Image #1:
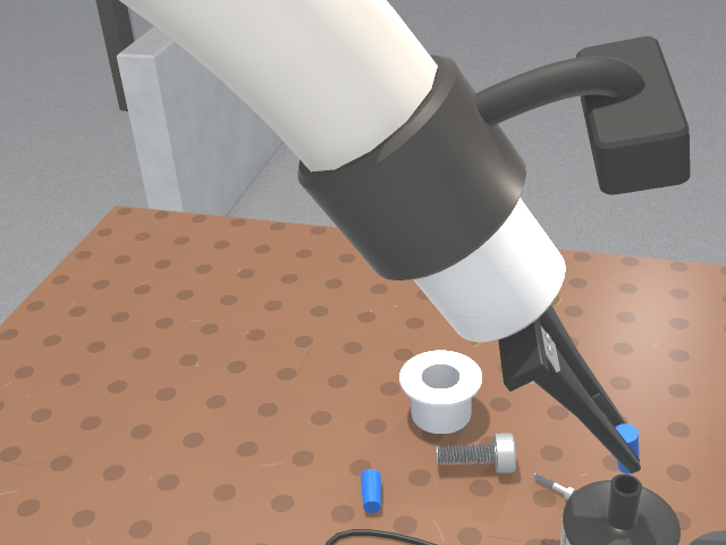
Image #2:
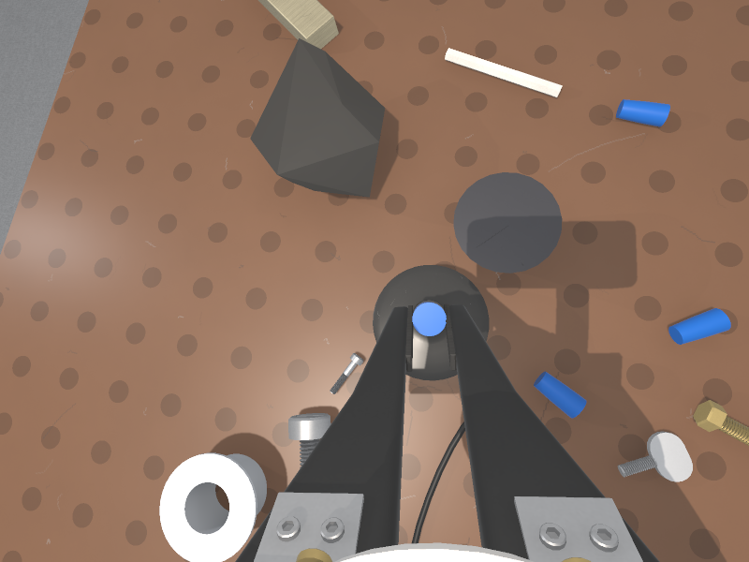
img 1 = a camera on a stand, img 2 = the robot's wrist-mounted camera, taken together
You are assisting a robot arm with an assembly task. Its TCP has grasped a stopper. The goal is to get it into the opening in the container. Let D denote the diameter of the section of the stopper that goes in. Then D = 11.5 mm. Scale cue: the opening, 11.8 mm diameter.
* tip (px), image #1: (628, 465)
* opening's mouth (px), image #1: (626, 484)
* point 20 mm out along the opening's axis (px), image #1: (630, 455)
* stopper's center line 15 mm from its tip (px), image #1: (626, 445)
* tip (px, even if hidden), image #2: (426, 314)
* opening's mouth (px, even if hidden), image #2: (429, 316)
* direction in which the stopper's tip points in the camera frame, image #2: [0.09, 0.00, 1.00]
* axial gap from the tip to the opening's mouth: 12.4 mm
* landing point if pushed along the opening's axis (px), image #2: (427, 316)
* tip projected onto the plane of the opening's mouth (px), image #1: (626, 483)
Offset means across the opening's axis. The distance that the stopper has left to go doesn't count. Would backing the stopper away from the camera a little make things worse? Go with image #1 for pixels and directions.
Yes
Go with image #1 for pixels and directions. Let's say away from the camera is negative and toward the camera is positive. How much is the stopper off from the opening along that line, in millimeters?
-0.7 mm
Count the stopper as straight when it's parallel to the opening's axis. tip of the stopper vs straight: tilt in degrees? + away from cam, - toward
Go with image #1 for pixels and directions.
+6°
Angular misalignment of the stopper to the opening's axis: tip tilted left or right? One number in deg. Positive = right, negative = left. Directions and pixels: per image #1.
9
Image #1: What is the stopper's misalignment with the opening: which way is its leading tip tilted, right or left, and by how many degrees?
Right, 9 degrees
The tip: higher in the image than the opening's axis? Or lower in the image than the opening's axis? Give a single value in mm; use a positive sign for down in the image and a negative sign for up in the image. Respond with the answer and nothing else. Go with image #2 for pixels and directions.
0.1
